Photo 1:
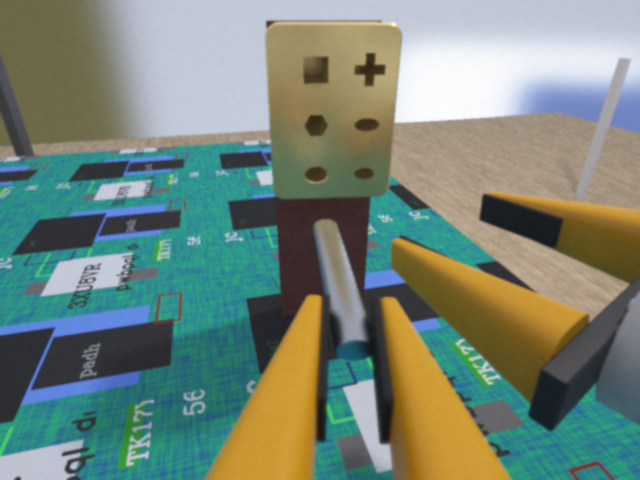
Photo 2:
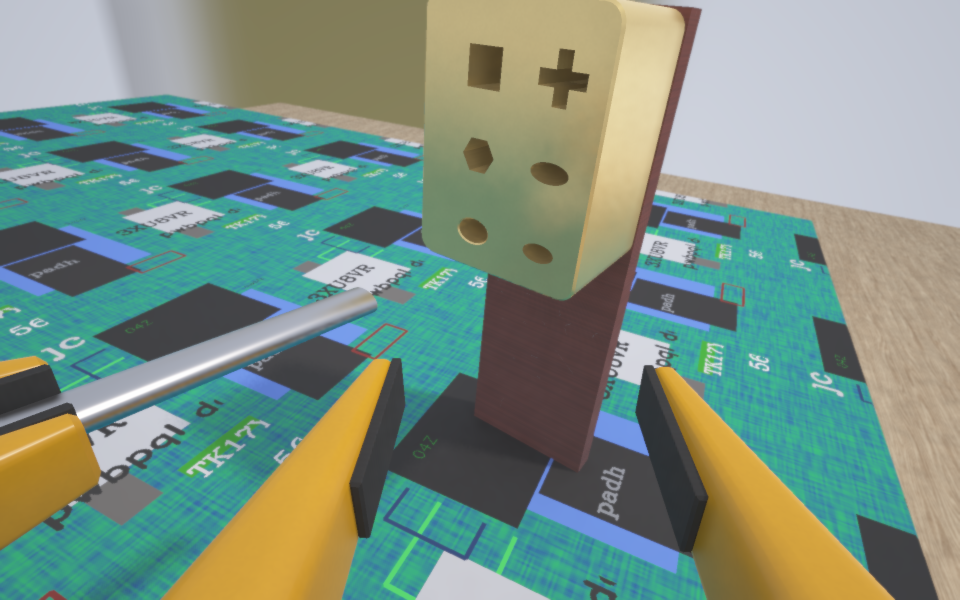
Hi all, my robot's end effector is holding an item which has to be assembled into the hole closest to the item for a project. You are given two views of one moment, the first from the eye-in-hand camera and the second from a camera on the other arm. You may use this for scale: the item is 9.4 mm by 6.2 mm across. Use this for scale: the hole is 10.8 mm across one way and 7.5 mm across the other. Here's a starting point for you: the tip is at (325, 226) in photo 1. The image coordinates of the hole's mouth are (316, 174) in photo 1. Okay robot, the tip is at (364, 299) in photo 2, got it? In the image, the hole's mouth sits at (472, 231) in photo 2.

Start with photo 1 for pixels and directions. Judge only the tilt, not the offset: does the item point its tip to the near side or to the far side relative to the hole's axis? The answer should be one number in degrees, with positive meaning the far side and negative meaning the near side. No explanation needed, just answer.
5
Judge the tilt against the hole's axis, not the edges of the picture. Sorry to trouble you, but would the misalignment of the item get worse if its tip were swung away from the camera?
Yes
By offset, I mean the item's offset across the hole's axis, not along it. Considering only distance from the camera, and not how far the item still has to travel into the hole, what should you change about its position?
Move it closer to the camera
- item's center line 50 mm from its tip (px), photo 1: (341, 292)
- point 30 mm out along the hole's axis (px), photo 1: (321, 199)
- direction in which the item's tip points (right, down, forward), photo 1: [-0.07, -0.41, 0.91]
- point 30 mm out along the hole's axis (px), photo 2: (405, 261)
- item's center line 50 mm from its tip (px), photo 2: (149, 383)
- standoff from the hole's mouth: 45 mm
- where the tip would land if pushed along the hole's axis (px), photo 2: (471, 247)
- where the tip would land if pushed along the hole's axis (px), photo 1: (316, 185)
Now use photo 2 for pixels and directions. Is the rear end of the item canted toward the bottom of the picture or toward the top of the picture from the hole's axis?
up
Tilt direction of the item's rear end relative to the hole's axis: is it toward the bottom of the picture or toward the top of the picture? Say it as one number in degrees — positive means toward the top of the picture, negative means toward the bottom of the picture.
4
